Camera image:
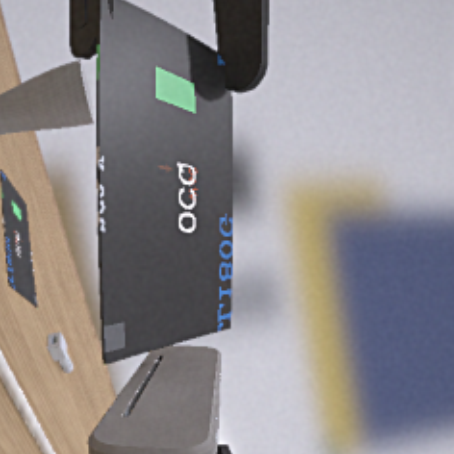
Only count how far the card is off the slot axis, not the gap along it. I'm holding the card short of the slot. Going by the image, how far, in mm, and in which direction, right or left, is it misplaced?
8.3 mm, right
